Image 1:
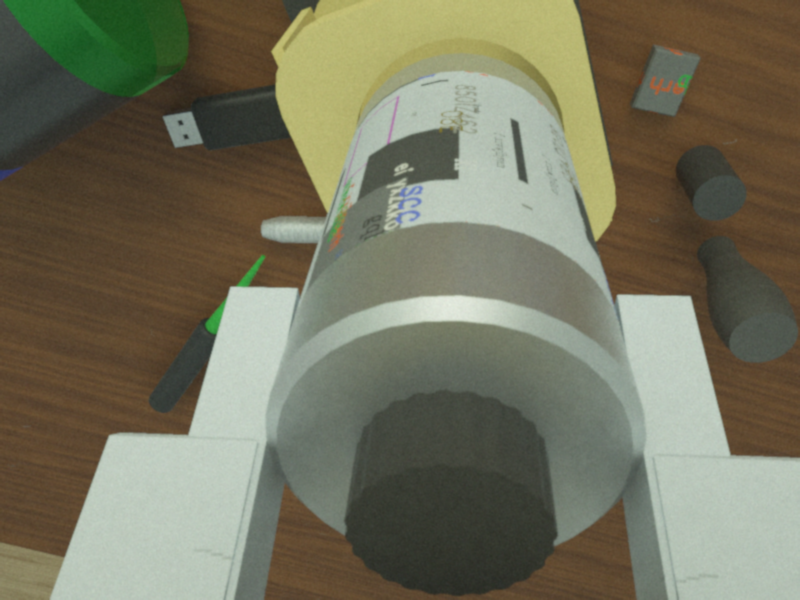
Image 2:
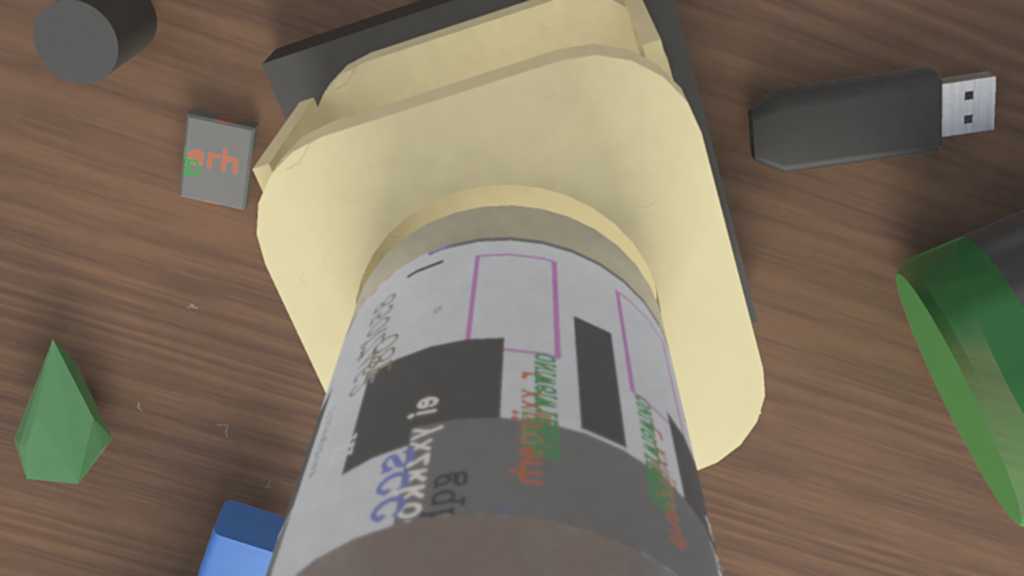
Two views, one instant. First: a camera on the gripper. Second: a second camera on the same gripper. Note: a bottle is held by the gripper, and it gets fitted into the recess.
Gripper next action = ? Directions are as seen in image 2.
It's lined up and straight, so slide it straight in.
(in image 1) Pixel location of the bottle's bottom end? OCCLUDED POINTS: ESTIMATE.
(457, 156)
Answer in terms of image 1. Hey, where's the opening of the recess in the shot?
(458, 144)
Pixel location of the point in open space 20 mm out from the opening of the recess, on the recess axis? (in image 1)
(457, 179)
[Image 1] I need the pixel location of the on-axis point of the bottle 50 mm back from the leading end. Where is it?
(455, 268)
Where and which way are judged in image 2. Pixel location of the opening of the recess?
(507, 328)
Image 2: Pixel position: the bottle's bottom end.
(507, 345)
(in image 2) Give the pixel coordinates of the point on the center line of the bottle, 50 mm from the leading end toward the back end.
(498, 540)
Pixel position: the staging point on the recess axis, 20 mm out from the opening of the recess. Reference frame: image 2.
(504, 389)
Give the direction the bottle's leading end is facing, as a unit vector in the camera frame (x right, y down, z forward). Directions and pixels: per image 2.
[0.02, -0.44, 0.90]
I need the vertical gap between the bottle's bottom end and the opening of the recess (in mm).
6.6 mm
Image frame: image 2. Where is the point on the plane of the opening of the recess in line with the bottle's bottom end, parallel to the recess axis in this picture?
(508, 326)
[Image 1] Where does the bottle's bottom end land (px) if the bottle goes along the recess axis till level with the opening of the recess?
(457, 146)
